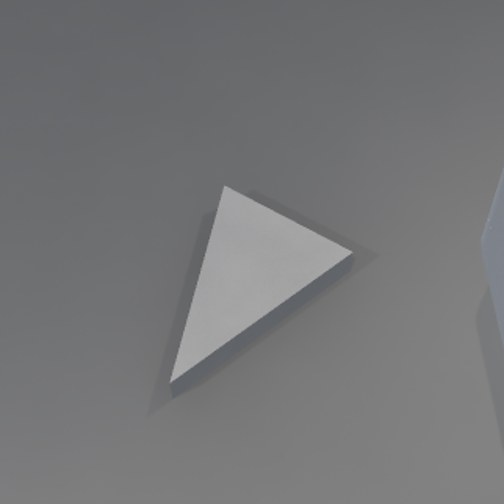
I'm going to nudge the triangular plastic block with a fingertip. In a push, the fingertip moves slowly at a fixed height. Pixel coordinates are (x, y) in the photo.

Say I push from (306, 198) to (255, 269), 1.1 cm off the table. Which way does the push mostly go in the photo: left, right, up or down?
down

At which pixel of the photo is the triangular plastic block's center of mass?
(250, 279)

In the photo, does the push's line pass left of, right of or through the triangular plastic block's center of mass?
Through it

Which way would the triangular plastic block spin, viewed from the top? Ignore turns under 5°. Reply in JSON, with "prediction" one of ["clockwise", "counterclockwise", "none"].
{"prediction": "none"}
